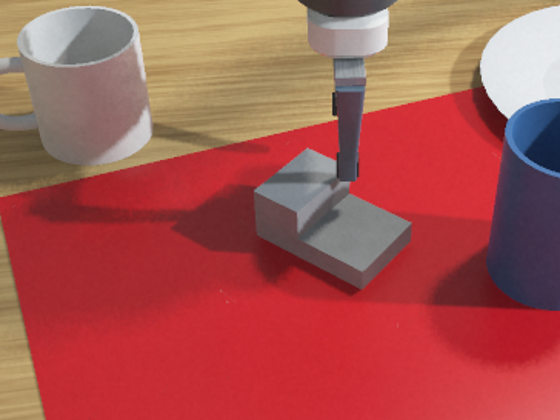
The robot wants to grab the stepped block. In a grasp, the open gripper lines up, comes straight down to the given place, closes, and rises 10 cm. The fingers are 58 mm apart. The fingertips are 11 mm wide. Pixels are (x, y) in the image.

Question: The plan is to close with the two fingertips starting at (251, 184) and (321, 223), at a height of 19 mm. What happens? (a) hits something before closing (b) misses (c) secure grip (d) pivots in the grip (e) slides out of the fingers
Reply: c
